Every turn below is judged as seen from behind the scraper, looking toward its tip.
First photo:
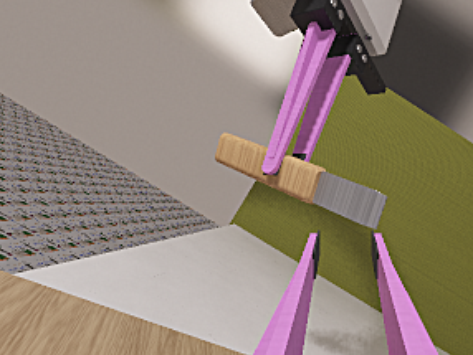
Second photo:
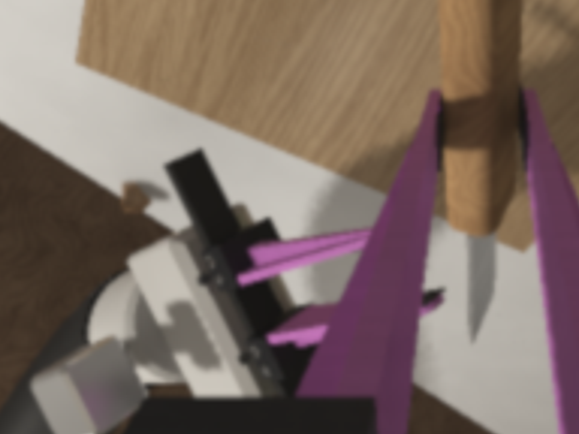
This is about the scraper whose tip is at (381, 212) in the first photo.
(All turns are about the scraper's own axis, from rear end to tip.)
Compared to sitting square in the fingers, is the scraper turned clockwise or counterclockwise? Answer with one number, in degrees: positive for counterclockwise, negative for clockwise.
-20.4

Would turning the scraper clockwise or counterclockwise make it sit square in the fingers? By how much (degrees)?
counterclockwise, 20.4°

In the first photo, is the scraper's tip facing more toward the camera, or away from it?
toward
